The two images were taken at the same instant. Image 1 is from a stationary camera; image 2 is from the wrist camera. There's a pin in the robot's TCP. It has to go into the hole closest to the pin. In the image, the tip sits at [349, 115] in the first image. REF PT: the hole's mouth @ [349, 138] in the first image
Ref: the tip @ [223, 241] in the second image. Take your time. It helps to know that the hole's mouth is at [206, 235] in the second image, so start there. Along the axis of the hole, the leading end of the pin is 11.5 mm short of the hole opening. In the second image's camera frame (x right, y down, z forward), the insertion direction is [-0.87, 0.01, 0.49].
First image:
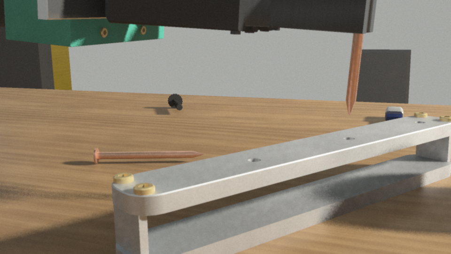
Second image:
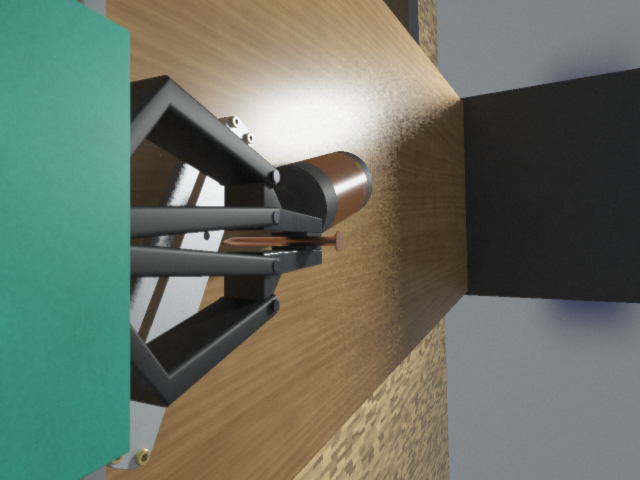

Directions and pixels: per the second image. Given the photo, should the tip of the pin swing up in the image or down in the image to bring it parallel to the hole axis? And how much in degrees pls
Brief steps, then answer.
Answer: Tip at [223, 241]
50 mm back along its center line: [309, 241]
If it were straight, that would be at [305, 239]
The difference has a component of 1.5 px down in the image
At about 2.1 px/mm, that's 1.5 / 2.1 = 0.7 mm
Its rear end leans asin(0.7 / 50) = 1° that way, so its tip points up in the image
=> down, 1°
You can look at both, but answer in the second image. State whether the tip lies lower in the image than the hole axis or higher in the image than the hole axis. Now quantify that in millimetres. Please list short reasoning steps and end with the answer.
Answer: Tip at [223, 241], hole at [206, 235]
Gap along the axis ≈ 11.5 mm
Pushed straight in, it lands at [207, 241]
Its miss has a component of 5.7 px down in the image
Scale that way ≈ 1.85 px/mm
Offset = 5.7 / 1.85 = 3.1 mm
=> lower, 3.1 mm
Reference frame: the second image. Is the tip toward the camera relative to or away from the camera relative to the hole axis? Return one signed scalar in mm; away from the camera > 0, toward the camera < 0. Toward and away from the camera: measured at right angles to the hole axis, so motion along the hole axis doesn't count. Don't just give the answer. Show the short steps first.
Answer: The second image: tip at [223, 241], hole at [206, 235]
The first image: tip at [349, 115], hole at [349, 138]
Let g be the gap along the axis, d the offset away from the second image's camera, and s the offset downward in the second image
s ≈ 3.1 mm
In the second image it looks 8.7 mm out along the axis: 0.73 g + 0.68 d - 0.01 s = 8.7
In the first image it looks -0.3 mm across the axis (right is positive): 0.98 d - 0.2 s = -0.3
Solving: g = 11.7 mm, d = 0.3 mm
=> 0.3
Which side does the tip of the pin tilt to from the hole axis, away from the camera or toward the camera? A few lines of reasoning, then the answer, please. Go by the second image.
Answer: If it were straight, the pin would be seen about 49° from end-on
It's seen about 54° from end-on
Its rear end leans 54 - 49 = 5° away from the camera, so its tip points toward the camera
=> toward
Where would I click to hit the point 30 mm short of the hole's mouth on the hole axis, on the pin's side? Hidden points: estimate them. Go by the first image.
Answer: [351, 73]
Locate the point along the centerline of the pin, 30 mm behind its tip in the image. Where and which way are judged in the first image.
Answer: [356, 47]
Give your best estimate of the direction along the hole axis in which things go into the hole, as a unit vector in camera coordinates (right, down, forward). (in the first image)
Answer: [0.02, 0.98, 0.20]
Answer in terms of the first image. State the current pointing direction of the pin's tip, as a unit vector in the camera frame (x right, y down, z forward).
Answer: [-0.05, 0.97, 0.25]
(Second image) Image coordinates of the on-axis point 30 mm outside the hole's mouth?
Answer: [251, 234]
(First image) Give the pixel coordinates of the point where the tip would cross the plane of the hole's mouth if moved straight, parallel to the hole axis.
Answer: [348, 140]
